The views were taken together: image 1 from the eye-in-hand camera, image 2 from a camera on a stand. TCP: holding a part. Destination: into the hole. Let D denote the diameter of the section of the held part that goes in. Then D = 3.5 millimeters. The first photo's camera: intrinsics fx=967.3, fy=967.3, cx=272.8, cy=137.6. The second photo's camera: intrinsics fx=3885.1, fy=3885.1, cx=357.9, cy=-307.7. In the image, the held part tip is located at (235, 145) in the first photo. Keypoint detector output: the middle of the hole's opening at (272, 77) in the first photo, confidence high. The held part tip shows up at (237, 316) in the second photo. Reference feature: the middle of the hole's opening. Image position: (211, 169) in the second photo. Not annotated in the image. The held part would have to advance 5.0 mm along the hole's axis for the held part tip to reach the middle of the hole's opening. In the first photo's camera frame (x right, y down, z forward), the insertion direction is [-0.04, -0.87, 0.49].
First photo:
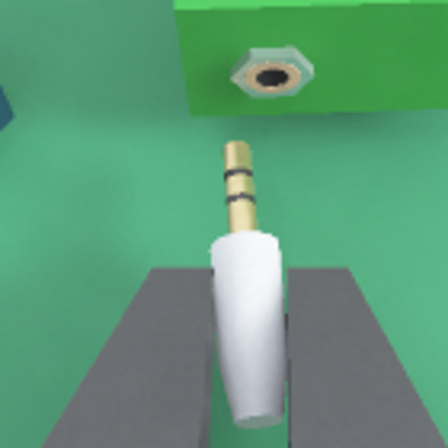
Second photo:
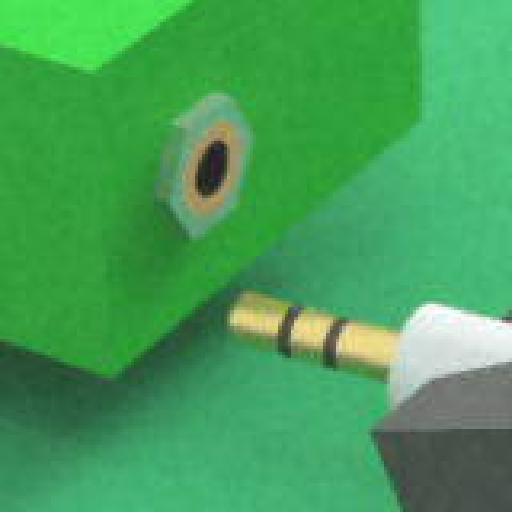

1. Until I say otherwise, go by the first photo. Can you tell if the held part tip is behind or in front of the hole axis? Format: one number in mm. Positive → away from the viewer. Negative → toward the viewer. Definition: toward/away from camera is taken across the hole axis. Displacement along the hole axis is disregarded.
+8
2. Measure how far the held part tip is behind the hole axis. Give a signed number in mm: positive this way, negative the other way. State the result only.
+8
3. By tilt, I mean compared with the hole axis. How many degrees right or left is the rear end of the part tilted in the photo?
3.0° right.
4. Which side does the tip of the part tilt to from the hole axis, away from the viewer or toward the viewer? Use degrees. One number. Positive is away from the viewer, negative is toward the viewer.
+1.6
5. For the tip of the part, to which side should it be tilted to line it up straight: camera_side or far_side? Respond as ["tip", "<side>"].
["tip", "camera_side"]
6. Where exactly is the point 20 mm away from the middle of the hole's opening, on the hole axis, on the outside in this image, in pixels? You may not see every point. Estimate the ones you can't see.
(279, 229)
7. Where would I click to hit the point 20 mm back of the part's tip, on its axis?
(248, 294)
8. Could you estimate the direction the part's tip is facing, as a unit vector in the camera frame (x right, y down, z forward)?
[-0.09, -0.86, 0.51]
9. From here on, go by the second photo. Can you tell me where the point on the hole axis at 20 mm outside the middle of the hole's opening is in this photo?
(462, 246)
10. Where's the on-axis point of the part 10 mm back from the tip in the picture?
(365, 350)
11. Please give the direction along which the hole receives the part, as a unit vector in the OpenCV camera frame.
[-0.84, -0.19, 0.50]
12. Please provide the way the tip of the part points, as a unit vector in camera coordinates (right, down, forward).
[-0.87, -0.15, 0.47]
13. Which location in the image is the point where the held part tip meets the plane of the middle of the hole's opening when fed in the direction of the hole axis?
(176, 296)
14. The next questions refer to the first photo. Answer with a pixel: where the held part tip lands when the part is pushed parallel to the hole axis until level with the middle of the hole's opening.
(235, 111)
